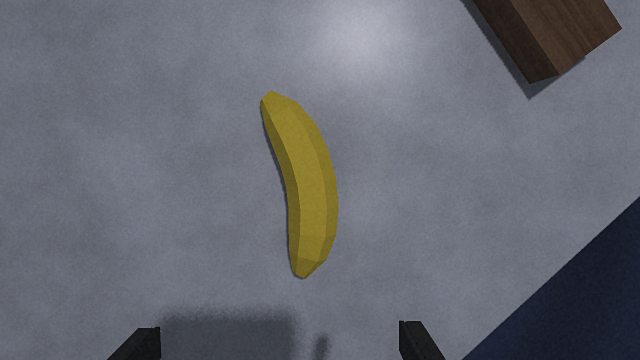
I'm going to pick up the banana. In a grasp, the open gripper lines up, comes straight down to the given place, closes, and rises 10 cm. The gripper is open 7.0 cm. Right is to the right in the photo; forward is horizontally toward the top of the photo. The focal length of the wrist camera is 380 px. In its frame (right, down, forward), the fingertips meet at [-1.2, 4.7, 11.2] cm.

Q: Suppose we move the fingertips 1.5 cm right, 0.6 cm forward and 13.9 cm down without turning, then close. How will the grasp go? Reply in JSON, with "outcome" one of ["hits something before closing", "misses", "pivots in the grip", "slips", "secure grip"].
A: {"outcome": "secure grip"}

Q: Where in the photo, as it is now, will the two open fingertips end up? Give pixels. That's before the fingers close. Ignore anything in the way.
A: [267, 228] and [373, 225]

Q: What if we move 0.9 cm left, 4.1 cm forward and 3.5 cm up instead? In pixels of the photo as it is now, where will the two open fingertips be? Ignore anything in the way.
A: [35, 224] and [394, 217]

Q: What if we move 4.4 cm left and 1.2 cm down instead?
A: [35, 325] and [254, 320]

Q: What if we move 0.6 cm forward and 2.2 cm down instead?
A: [184, 293] and [385, 288]

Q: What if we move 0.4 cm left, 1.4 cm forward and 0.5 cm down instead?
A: [152, 288] and [382, 283]

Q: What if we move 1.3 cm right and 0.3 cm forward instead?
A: [205, 330] and [442, 323]

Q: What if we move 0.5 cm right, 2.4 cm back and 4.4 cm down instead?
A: [216, 345] and [385, 340]

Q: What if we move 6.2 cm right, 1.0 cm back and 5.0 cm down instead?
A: [353, 304] and [513, 300]
